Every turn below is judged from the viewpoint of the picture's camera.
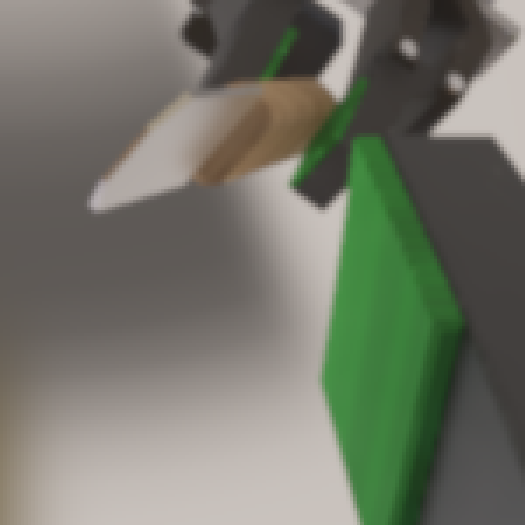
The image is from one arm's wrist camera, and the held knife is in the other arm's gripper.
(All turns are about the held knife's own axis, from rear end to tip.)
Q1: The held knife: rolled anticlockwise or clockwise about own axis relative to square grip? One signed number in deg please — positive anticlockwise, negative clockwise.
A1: -6
